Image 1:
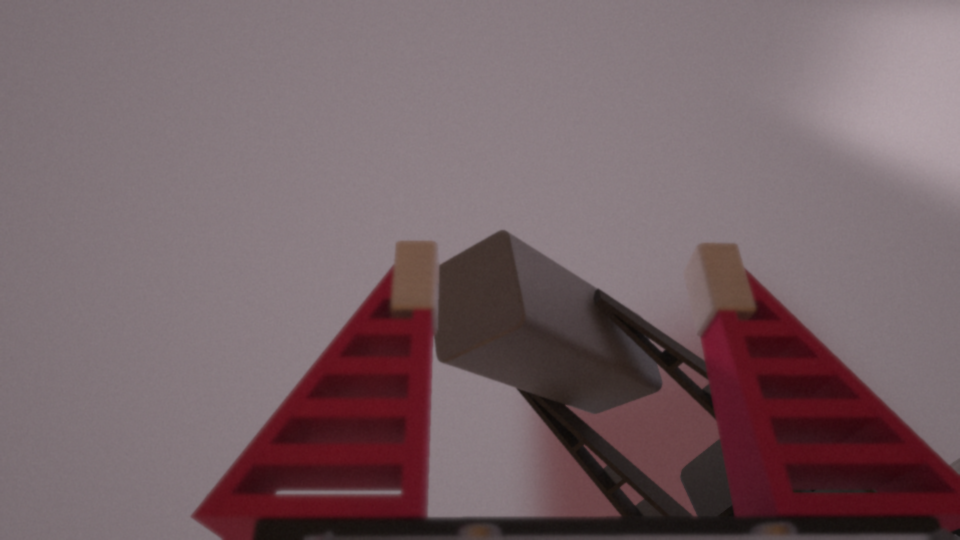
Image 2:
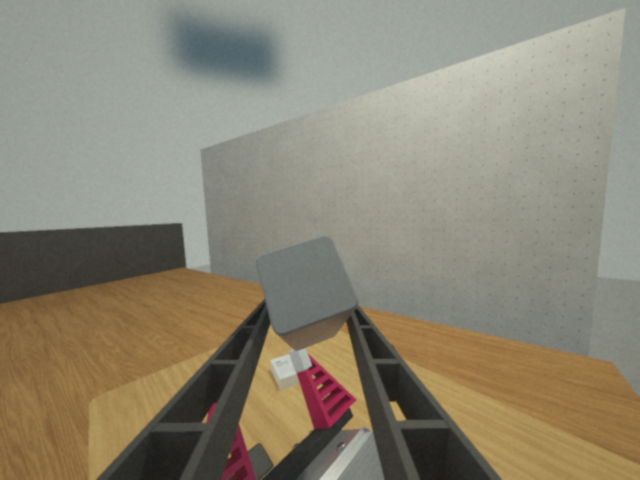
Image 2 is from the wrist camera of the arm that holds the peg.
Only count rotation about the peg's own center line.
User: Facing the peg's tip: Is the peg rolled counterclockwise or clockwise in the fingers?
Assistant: clockwise
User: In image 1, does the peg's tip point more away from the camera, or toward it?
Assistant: toward
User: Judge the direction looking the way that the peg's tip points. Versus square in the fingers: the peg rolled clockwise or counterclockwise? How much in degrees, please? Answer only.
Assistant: counterclockwise, 20 degrees
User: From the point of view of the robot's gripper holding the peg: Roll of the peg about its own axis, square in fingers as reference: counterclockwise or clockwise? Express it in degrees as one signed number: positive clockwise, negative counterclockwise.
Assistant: -20
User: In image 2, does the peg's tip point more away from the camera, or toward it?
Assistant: away
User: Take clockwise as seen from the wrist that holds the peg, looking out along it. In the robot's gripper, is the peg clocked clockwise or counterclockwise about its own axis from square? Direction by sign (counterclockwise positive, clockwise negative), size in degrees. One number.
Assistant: 20
